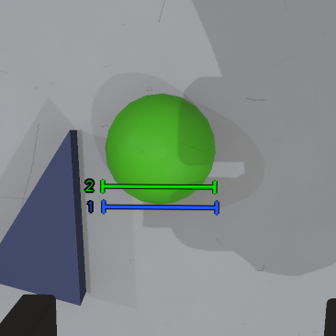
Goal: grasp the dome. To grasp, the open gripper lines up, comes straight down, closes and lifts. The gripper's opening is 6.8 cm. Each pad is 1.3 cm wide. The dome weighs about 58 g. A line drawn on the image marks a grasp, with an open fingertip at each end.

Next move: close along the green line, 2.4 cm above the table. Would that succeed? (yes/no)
no
